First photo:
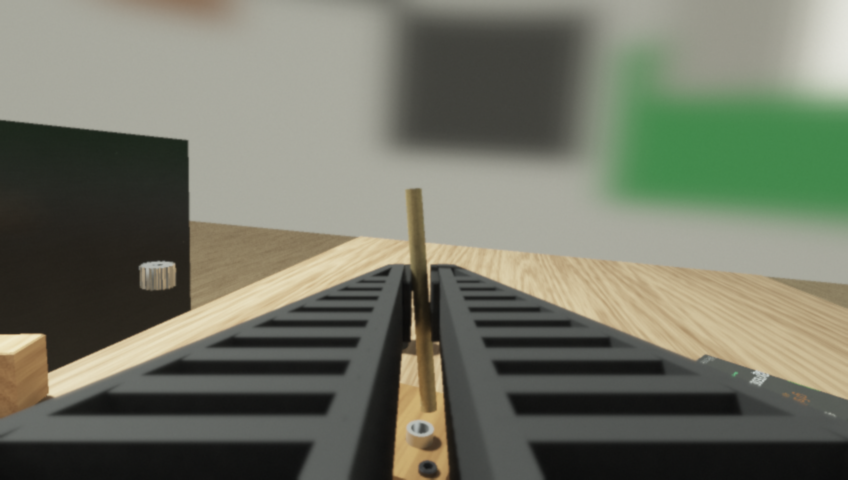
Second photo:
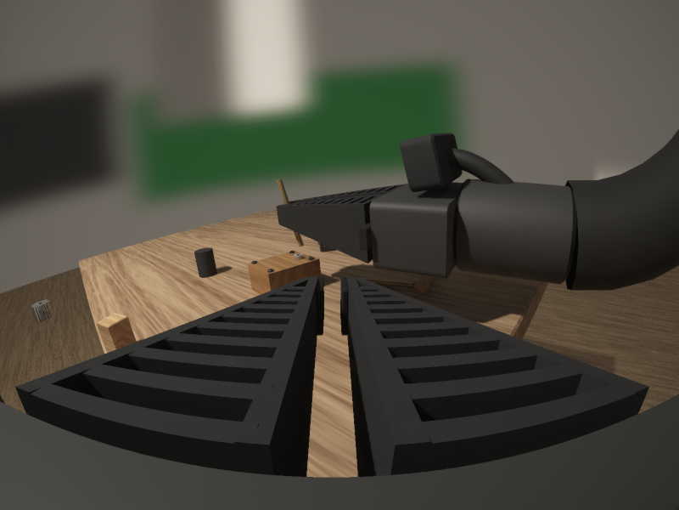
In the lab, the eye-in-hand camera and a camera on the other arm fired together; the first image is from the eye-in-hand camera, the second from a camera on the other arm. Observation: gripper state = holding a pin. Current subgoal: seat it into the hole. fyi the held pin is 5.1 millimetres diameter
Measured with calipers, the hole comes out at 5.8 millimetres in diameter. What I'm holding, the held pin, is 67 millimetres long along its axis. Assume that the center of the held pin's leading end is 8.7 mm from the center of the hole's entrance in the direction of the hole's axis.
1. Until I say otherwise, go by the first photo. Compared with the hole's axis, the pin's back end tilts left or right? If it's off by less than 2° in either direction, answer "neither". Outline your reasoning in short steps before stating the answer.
Lower end at (428, 409)
50 mm back along its center line: (417, 244)
If it were straight, that would be at (440, 247)
The difference has a component of 24.0 px left
At about 3.4 px/mm, that's 24.0 / 3.4 = 7.1 mm
Its back end leans asin(7.1 / 50) = 8° that way, so its lower end points right
Final answer: left
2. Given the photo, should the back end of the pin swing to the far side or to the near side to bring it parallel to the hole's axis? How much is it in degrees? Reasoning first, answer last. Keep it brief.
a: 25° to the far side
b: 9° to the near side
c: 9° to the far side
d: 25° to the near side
If it were straight, the pin would be seen about 59° from end-on
It's seen about 68° from end-on
Its back end leans 68 - 59 = 9° to the far side, so its lower end points to the near side
Final answer: b
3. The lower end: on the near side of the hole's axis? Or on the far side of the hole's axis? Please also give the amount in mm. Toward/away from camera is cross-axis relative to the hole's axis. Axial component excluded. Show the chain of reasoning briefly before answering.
The first photo: lower end at (428, 409), hole at (420, 428)
The second photo: lower end at (301, 245), hole at (298, 254)
Let g be the gap along the axis, d the offset away from the first photo's camera, and s the offset to the right in the first photo
s ≈ 2.3 mm
In the first photo it looks 5.3 mm out along the axis: 0.84 g + 0.54 d = 5.3
In the second photo it looks 4.3 mm across the axis (right is positive): -0.72 d + 0.69 s = 4.3
Solving: g = 8.7 mm, d = -3.8 mm
Final answer: near side, 3.8 mm
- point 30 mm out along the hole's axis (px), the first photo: (426, 337)
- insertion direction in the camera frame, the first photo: [-0.06, 0.99, 0.15]
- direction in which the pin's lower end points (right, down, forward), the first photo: [0.07, 1.00, -0.01]
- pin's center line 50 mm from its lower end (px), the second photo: (284, 196)
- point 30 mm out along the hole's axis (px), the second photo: (294, 224)
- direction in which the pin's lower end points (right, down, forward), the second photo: [0.29, 0.91, 0.29]
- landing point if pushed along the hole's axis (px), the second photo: (302, 254)
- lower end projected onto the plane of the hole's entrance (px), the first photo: (426, 436)
